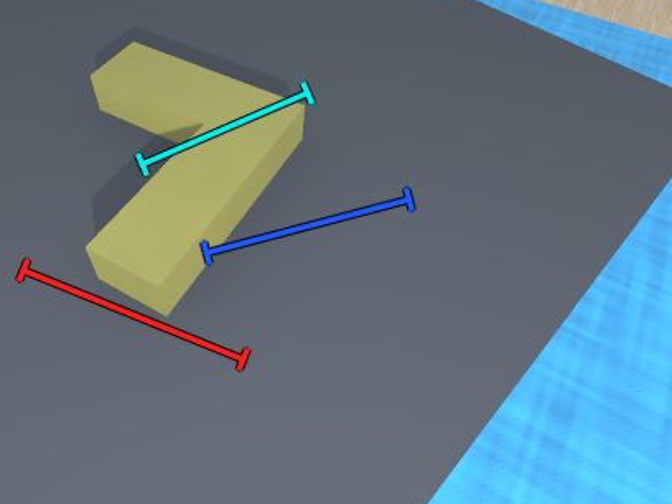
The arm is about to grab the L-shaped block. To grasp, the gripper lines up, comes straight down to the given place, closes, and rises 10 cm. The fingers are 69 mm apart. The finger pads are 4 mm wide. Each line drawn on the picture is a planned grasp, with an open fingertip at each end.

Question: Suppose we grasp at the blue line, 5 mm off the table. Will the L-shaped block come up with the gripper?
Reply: No
